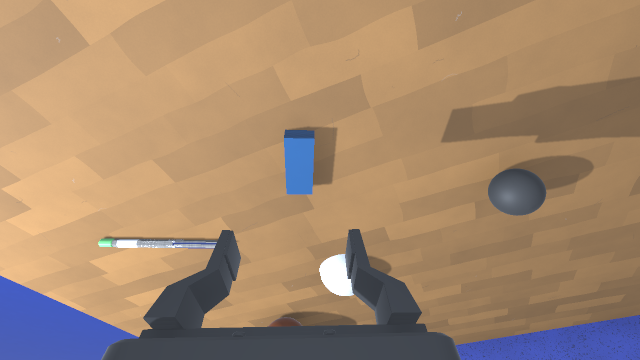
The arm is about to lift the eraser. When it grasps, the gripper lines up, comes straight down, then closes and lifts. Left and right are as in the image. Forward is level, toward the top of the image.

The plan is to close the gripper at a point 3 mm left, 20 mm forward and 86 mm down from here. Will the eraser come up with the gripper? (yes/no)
yes
